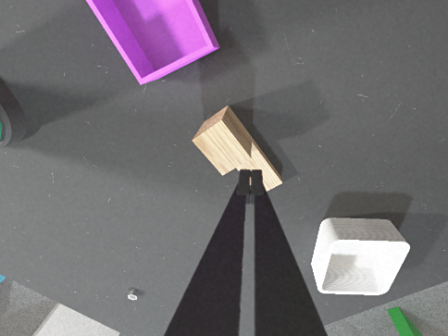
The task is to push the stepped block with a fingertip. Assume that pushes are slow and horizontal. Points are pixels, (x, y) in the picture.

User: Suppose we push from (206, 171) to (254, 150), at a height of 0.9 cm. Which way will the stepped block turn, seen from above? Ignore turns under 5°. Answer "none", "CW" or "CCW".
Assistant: CCW
